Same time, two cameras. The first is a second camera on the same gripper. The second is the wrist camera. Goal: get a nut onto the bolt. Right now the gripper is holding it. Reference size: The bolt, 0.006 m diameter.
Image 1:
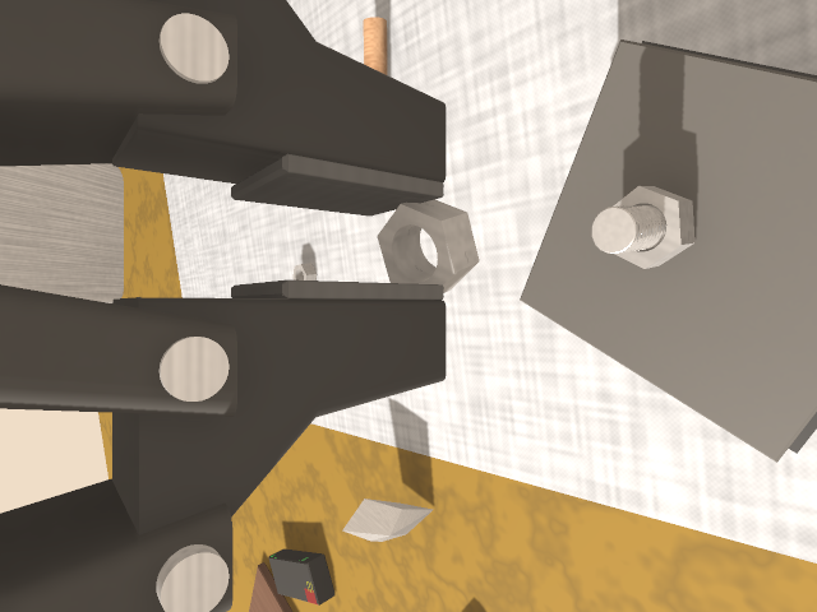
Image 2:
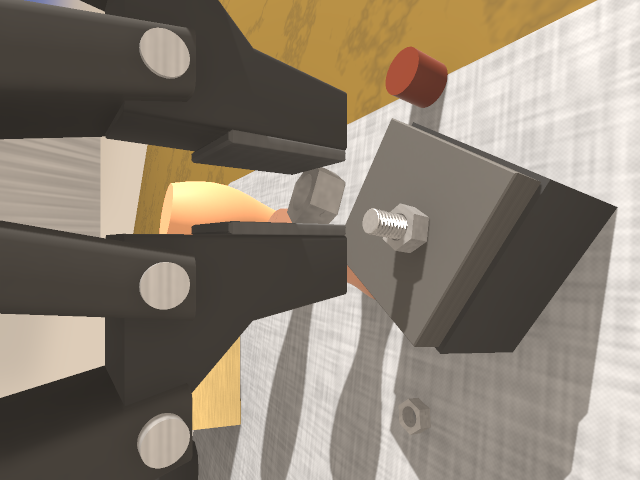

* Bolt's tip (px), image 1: [612, 230]
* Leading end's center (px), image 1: [441, 243]
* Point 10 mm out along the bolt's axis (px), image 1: [569, 234]
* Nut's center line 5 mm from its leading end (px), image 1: [414, 253]
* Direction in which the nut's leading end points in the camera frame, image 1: [0.64, -0.31, 0.70]
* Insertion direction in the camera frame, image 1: [0.74, -0.14, 0.66]
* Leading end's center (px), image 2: [328, 203]
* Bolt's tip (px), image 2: [370, 221]
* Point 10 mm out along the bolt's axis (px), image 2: [332, 213]
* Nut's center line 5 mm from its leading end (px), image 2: [302, 192]
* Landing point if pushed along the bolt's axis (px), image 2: [407, 221]
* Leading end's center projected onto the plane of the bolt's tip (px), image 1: [532, 235]
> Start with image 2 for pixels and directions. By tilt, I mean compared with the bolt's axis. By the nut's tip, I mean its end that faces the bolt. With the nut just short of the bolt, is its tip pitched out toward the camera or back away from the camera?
Out toward the camera
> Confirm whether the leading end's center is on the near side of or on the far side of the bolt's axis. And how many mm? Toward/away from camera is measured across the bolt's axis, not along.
11.5 mm to the near side
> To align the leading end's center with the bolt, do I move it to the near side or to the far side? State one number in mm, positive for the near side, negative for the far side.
-11.5
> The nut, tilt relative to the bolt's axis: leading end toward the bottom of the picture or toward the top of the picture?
Down
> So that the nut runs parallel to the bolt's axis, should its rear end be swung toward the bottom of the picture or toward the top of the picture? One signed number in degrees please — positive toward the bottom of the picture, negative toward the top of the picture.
+9
